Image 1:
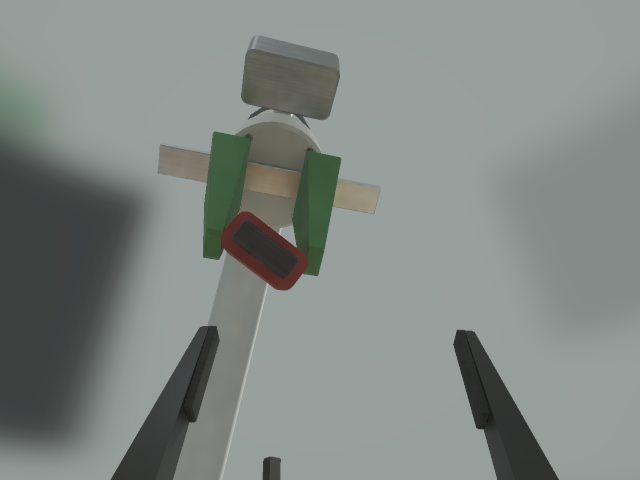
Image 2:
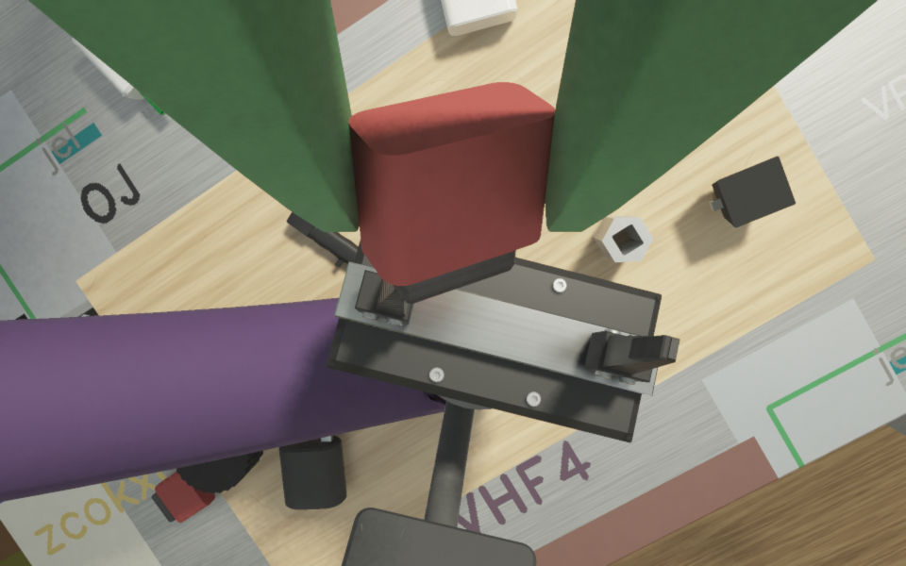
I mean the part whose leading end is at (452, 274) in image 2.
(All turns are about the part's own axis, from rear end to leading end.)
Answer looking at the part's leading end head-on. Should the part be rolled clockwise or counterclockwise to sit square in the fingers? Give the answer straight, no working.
Counterclockwise
